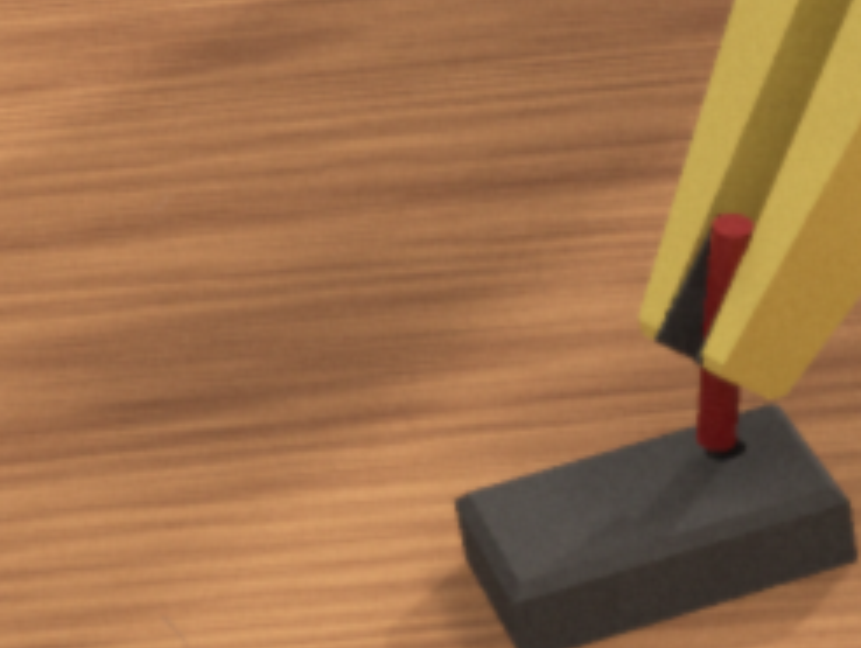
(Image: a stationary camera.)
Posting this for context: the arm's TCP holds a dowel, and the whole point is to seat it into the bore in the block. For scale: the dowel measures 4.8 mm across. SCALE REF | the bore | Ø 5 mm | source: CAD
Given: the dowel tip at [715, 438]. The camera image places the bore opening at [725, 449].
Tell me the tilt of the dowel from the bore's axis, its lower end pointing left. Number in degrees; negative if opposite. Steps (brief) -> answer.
Lower end at [715, 438]
20 mm back along its center line: [727, 297]
If it were straight, that would be at [692, 291]
The difference has a component of 33.1 px right
At about 8.79 px/mm, that's 33.1 / 8.79 = 3.8 mm
Its tail end leans asin(3.8 / 20) = 11° that way, so its lower end points left
Answer: 11
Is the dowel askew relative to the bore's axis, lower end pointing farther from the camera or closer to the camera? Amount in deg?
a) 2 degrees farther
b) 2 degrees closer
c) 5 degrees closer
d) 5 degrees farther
d
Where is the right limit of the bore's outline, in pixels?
[746, 445]
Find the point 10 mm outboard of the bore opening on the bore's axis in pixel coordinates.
[714, 376]
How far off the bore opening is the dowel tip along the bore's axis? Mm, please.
1.7 mm
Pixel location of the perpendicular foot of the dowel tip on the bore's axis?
[723, 436]
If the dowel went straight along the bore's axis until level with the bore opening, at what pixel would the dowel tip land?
[717, 451]
